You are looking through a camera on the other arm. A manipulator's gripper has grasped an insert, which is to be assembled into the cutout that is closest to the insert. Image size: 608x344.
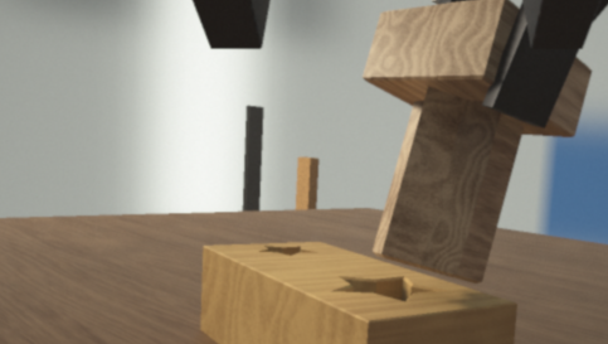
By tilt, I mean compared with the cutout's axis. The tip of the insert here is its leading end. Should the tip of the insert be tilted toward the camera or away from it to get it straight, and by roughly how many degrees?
Away from the camera, 10°
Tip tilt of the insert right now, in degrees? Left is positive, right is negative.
+12°
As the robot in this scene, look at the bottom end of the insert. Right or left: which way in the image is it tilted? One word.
left
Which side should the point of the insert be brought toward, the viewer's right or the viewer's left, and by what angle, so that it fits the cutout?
The viewer's right, 12°
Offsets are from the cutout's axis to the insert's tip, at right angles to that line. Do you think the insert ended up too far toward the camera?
Yes
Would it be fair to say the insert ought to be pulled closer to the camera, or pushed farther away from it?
pushed
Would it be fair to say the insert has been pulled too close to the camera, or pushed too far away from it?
pulled
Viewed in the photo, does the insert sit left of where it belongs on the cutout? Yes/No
No
